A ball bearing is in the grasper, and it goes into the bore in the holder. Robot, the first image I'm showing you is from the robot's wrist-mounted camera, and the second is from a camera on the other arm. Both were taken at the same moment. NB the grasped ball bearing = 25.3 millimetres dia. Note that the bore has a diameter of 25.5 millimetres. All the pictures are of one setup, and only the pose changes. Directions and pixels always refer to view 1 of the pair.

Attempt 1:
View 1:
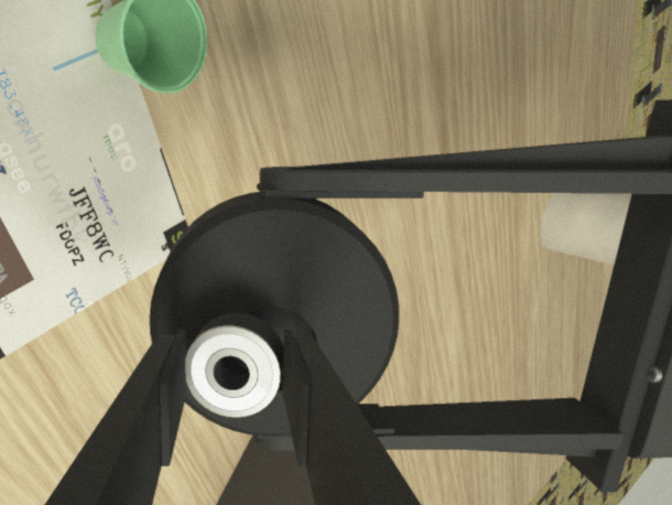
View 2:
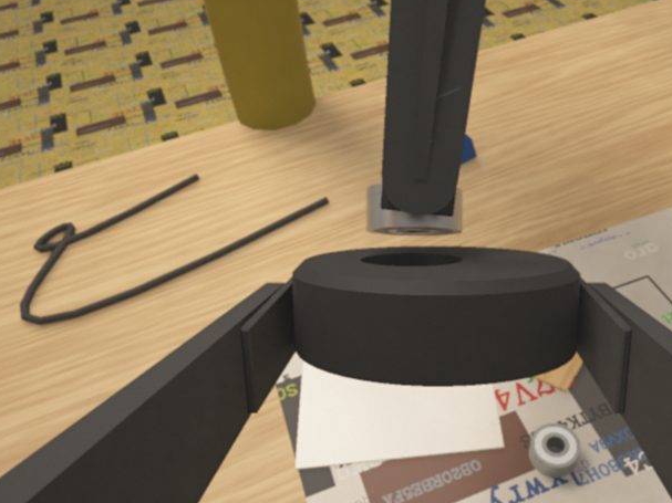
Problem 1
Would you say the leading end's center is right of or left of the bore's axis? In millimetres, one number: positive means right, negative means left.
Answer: -9
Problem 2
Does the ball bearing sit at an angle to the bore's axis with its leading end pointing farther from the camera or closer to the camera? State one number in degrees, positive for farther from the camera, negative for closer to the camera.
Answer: 1
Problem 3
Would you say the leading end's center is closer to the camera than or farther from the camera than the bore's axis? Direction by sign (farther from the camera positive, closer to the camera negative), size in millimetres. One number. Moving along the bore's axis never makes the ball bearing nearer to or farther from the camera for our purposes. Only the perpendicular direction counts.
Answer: -1
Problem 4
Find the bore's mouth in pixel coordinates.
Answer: (272, 350)
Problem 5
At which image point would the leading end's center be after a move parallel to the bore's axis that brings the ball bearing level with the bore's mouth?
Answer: (239, 349)

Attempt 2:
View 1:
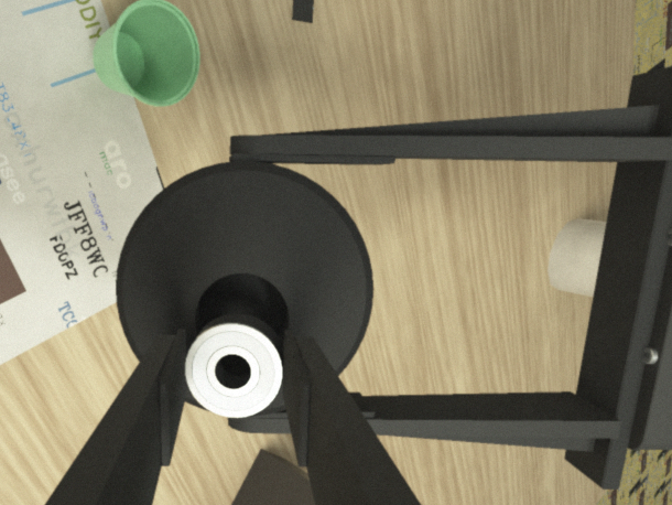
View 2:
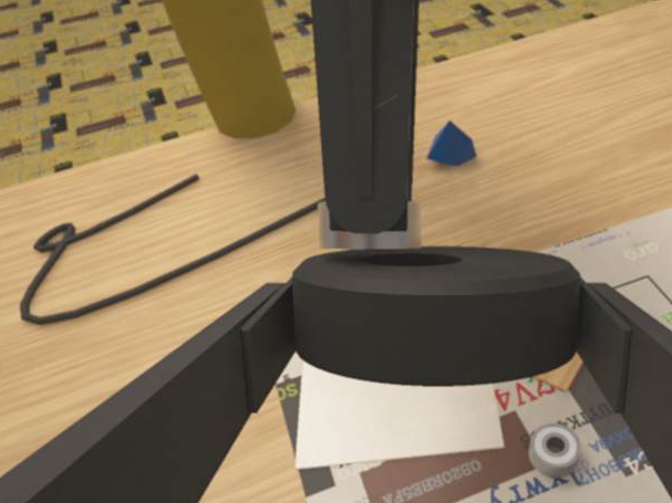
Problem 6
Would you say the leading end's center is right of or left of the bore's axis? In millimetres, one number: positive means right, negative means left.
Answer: -1
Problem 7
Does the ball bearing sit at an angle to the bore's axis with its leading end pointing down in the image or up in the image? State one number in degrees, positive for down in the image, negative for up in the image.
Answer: 0
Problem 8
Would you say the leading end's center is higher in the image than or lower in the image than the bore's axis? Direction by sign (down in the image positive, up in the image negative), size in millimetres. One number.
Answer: 10
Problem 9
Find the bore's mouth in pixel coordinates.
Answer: (241, 320)
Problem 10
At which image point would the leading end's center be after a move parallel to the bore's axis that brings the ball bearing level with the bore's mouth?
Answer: (238, 356)

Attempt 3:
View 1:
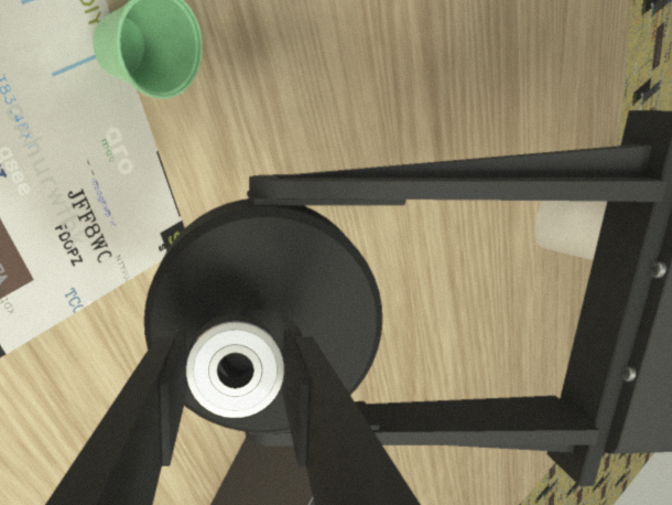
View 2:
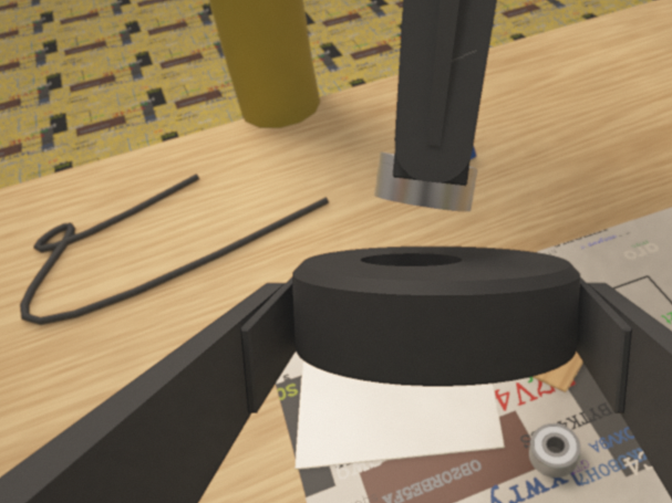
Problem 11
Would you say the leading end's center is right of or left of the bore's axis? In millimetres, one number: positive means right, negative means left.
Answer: -8
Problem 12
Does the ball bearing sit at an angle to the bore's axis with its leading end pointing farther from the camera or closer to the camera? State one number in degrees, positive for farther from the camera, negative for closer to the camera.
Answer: 9
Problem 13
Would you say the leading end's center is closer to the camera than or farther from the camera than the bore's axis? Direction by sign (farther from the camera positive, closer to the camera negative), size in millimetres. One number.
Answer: -3
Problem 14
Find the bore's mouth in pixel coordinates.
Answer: (261, 350)
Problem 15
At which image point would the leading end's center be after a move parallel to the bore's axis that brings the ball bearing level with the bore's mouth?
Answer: (234, 342)

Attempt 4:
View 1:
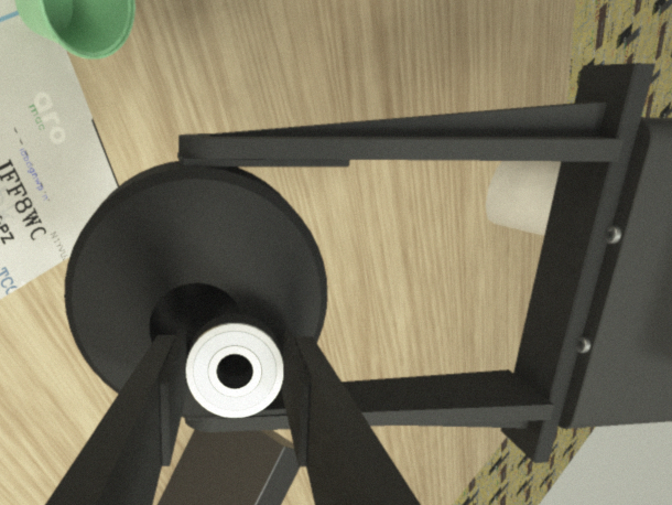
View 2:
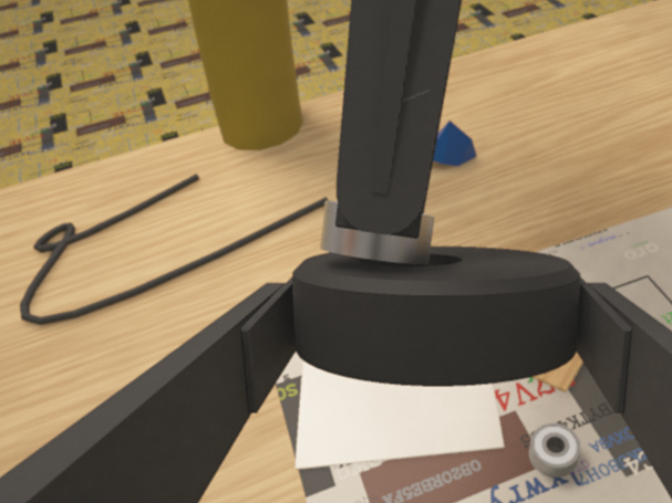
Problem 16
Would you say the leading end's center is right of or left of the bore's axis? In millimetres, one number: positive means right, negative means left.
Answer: 9
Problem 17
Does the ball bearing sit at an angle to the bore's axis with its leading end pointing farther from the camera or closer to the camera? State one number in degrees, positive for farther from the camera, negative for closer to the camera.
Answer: 8
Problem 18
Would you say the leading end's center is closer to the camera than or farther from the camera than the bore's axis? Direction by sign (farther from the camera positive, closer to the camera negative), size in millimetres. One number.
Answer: 9
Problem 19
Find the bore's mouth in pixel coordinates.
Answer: (197, 328)
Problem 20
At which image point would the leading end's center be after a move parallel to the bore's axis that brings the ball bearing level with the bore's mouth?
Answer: (234, 356)

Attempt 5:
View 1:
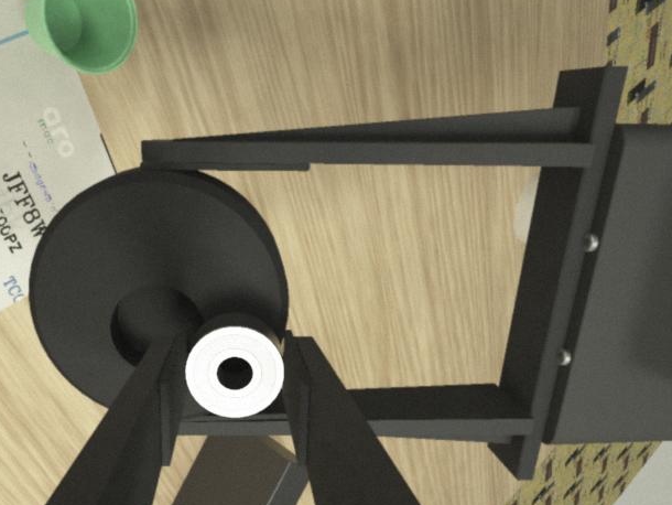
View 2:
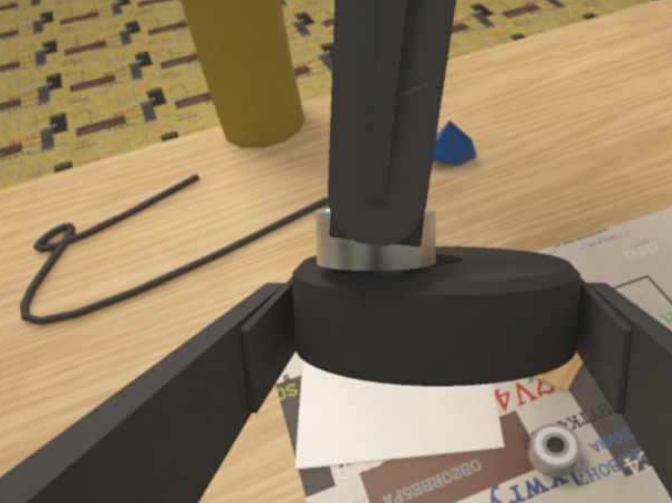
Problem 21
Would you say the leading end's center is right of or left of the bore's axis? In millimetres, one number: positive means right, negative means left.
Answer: 22
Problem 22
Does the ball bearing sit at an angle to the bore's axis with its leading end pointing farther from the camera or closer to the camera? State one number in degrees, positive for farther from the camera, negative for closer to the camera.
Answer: 0
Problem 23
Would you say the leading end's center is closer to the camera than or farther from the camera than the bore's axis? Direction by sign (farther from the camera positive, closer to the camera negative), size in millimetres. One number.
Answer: 3
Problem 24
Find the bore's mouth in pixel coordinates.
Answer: (157, 330)
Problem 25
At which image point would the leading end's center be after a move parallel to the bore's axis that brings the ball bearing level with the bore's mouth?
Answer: (235, 354)
